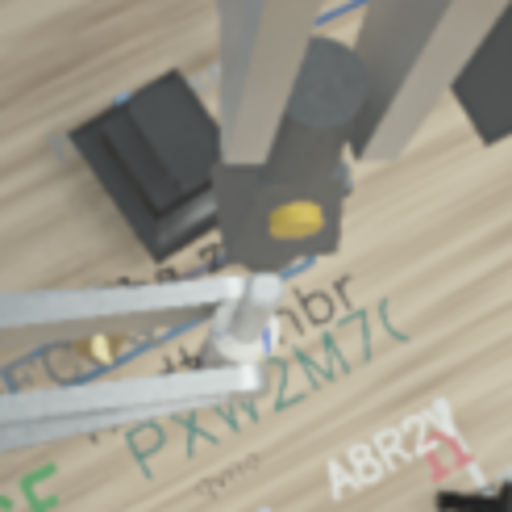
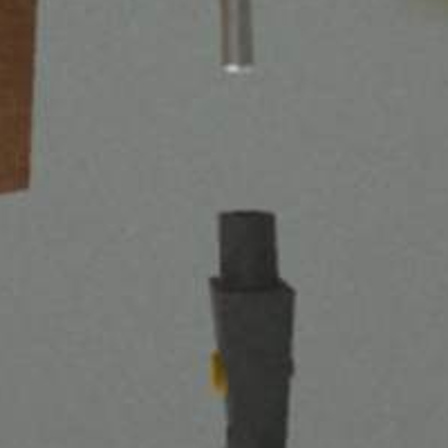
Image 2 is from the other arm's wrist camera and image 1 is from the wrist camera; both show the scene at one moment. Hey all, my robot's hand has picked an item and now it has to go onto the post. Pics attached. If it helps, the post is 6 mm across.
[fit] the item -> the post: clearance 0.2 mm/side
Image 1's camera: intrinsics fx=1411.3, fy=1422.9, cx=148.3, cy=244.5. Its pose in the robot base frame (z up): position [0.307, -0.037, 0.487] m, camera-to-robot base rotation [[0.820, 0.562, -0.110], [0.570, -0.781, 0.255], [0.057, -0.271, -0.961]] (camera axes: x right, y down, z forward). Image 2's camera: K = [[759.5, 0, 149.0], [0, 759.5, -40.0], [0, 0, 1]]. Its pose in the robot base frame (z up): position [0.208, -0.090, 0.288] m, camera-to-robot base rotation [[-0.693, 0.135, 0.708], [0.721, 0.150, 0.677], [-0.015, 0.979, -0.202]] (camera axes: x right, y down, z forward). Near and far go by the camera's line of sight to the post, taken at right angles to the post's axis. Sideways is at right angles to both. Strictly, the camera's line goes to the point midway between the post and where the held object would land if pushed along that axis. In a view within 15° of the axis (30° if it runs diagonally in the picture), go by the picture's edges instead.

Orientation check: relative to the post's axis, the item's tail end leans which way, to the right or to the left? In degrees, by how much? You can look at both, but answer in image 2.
0°
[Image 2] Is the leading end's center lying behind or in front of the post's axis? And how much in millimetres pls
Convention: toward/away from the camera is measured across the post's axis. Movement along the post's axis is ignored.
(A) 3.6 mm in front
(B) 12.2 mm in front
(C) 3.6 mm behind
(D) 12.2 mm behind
A
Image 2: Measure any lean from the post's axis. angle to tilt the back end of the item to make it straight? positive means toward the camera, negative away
-2°
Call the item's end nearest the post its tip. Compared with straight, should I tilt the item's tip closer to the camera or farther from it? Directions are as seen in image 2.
Closer to the camera.
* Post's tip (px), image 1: (266, 287)
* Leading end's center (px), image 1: (264, 239)
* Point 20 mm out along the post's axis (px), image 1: (285, 248)
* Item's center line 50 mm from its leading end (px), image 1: (316, 89)
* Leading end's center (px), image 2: (246, 213)
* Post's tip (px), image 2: (238, 71)
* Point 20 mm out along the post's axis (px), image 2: (242, 180)
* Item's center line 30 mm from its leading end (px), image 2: (254, 399)
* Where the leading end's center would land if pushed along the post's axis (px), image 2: (241, 70)
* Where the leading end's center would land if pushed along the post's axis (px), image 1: (242, 289)
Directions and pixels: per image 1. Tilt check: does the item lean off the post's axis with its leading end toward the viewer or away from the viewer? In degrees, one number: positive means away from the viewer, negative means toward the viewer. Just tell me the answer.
1
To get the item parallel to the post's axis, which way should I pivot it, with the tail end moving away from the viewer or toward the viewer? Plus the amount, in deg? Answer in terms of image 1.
Away, 1°
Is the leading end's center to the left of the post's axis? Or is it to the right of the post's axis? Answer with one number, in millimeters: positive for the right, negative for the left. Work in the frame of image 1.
-3.1
